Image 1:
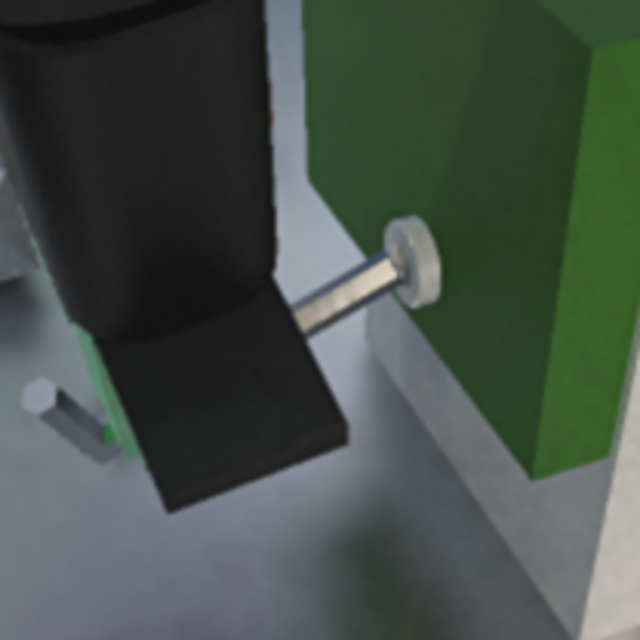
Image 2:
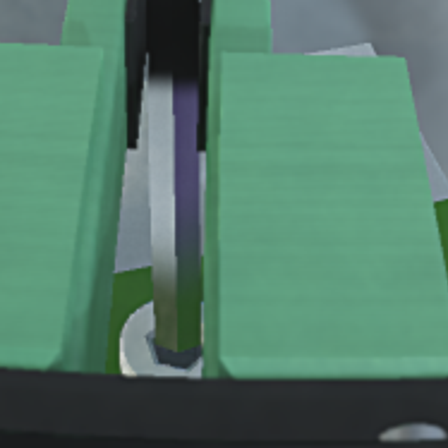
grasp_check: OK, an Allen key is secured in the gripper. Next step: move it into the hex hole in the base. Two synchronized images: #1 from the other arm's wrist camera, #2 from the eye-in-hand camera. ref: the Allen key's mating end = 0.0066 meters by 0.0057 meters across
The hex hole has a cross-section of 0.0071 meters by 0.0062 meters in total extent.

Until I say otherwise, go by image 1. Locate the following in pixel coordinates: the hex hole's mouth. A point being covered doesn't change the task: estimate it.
(401, 264)
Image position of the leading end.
(394, 266)
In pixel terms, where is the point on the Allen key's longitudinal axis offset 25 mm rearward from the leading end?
(267, 341)
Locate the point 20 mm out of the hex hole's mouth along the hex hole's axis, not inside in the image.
(291, 293)
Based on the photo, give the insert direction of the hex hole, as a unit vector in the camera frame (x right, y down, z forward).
[0.92, -0.29, 0.24]
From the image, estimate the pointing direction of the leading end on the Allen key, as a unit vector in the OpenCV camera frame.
[0.87, -0.49, -0.10]
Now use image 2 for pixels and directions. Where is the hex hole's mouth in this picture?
(178, 343)
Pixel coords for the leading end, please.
(178, 339)
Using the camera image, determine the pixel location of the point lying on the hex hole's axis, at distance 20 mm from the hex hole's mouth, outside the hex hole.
(184, 254)
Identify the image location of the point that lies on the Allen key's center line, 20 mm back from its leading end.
(175, 202)
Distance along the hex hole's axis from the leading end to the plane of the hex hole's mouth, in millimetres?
1 mm
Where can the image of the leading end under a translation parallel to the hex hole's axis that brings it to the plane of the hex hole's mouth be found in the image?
(178, 344)
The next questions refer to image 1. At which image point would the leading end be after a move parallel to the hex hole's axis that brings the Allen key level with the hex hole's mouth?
(401, 264)
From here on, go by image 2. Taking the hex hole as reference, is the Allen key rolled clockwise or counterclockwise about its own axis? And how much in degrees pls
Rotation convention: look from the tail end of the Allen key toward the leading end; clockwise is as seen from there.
18° clockwise
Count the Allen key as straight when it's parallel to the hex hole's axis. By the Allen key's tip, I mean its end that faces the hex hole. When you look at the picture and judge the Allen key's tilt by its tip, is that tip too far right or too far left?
The tip is too far right.
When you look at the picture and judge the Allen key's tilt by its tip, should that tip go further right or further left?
The tip should go further left.
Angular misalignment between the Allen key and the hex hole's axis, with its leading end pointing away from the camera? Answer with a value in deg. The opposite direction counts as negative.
-23
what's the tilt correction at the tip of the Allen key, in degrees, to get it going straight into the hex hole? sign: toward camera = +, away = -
-23°
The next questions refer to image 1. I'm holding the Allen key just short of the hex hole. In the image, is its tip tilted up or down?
Up
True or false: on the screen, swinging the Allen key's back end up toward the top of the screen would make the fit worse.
False
